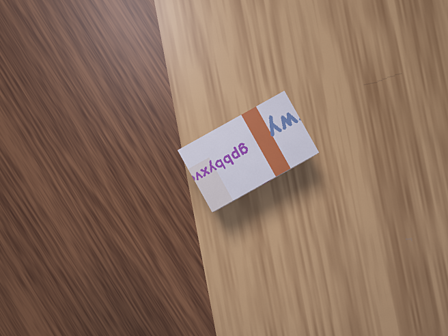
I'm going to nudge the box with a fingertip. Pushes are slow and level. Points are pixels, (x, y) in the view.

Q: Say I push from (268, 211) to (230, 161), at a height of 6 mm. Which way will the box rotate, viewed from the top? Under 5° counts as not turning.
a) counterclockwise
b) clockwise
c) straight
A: b
